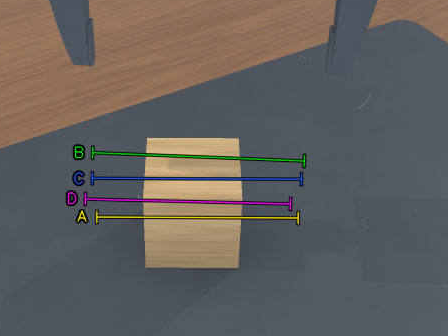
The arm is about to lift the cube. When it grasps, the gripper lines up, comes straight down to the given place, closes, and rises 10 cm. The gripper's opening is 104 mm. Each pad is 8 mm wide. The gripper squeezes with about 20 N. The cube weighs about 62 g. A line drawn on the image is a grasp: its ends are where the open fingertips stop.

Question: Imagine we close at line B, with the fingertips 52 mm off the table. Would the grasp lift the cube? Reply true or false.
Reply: false
